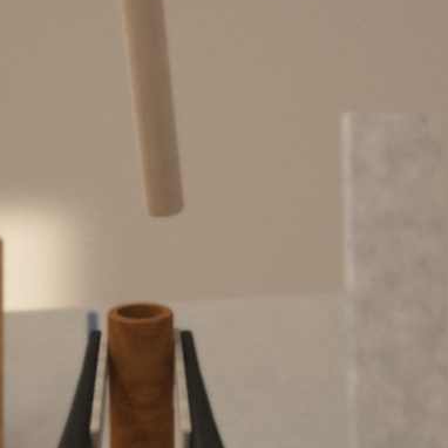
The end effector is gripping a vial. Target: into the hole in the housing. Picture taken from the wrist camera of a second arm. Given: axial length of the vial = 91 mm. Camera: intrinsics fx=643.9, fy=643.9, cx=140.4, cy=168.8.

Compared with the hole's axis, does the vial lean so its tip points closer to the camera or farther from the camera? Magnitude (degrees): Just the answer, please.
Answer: farther, 11 degrees
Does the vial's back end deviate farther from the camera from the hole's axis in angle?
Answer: no
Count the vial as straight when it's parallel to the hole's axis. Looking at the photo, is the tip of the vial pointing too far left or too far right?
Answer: It's pointing too far right.
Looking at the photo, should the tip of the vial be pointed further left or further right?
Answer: It should be pointed further left.
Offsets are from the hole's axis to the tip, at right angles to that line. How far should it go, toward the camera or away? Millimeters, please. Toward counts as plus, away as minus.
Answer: +3.9 mm
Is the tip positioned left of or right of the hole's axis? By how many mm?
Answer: right, 6.5 mm
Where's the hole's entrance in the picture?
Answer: [140, 311]
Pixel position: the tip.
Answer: [165, 210]
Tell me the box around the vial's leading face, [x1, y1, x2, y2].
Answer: [147, 204, 183, 217]
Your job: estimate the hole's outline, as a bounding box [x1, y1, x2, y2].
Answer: [116, 304, 163, 318]
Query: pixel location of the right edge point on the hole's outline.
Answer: [163, 311]
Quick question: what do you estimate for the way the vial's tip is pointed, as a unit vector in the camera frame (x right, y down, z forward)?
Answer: [0.12, 0.96, 0.26]
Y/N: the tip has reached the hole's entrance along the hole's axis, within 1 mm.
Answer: no
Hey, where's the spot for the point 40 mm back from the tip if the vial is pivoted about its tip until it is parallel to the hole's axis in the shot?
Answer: [163, 46]
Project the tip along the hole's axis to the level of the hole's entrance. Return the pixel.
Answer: [166, 306]
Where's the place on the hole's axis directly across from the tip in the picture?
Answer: [138, 213]
